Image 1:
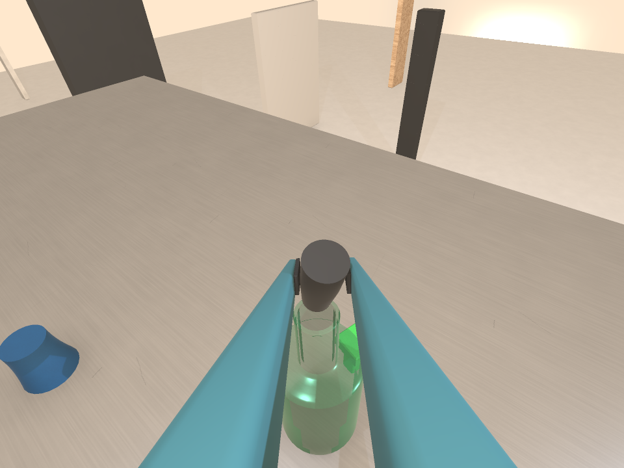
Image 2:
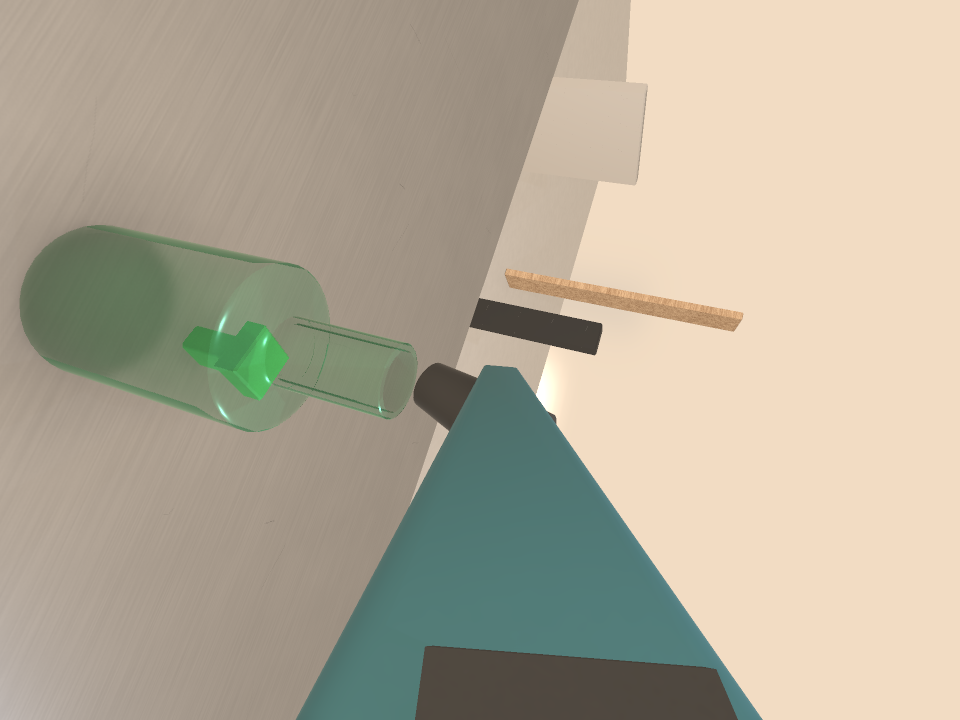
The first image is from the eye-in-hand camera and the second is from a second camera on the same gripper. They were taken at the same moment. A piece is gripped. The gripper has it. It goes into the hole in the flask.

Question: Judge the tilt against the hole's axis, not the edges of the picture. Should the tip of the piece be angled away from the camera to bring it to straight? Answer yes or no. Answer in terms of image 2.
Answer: no
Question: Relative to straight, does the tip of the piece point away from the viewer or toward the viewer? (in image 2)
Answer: away
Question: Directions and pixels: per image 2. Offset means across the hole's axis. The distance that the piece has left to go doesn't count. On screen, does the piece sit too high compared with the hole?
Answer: Yes
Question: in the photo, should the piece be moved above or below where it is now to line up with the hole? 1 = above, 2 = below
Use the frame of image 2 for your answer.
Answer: 2
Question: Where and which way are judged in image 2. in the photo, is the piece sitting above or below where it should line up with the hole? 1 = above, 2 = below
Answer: 1
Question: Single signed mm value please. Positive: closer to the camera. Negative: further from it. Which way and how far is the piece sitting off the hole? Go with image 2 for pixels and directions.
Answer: -3.3
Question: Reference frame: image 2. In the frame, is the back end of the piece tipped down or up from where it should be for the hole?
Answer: down
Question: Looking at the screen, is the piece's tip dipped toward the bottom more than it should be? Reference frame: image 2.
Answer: No
